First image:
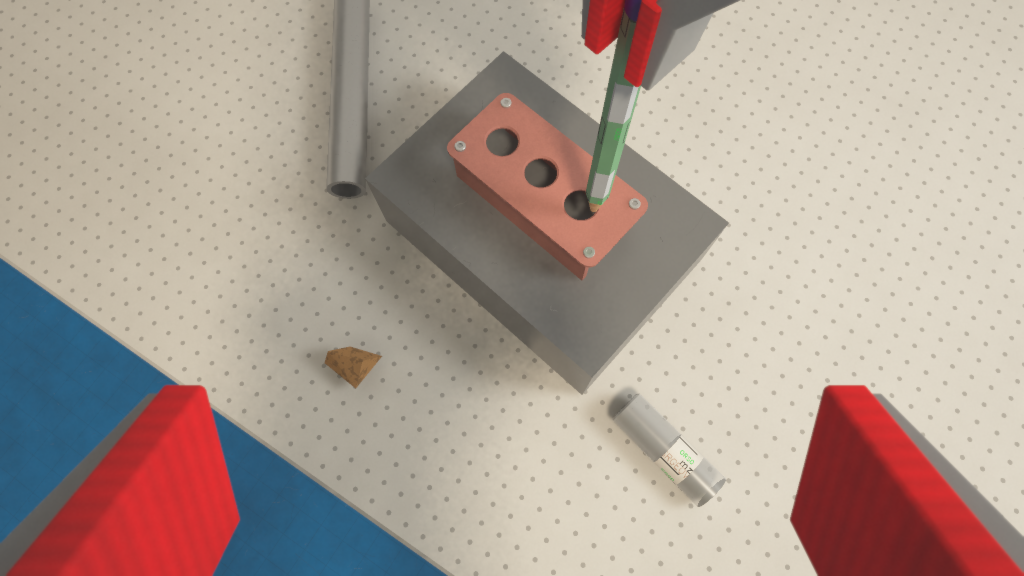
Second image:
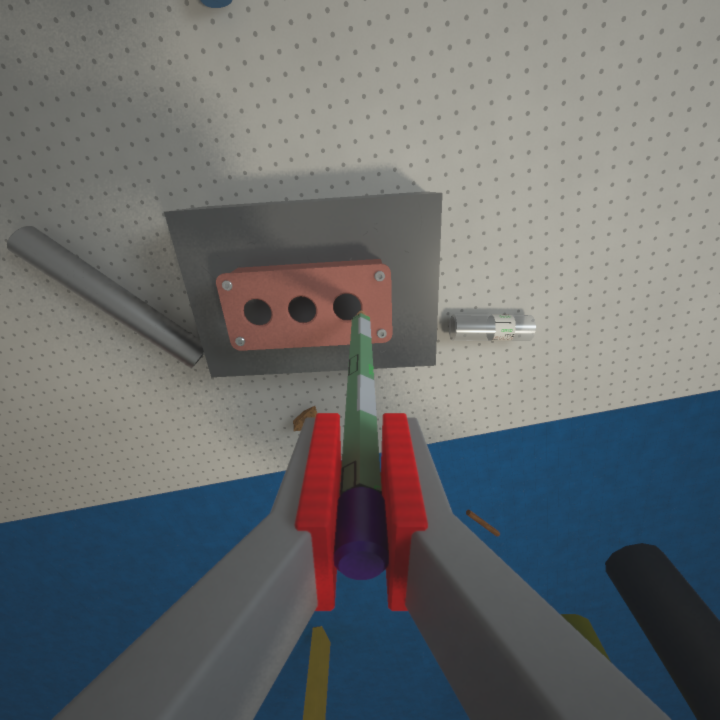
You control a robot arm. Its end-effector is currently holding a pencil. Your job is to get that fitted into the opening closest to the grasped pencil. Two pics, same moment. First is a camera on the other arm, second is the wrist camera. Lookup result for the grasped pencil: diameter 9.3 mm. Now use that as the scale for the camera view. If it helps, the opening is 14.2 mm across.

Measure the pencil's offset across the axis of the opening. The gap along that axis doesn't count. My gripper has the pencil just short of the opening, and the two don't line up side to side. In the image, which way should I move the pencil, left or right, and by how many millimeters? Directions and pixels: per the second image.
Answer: Left, 7 mm

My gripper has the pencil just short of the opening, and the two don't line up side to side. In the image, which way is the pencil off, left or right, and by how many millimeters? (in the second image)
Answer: Right, 7 mm

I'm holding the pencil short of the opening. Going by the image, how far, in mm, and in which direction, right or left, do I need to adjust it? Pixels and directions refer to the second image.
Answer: 7 mm, left
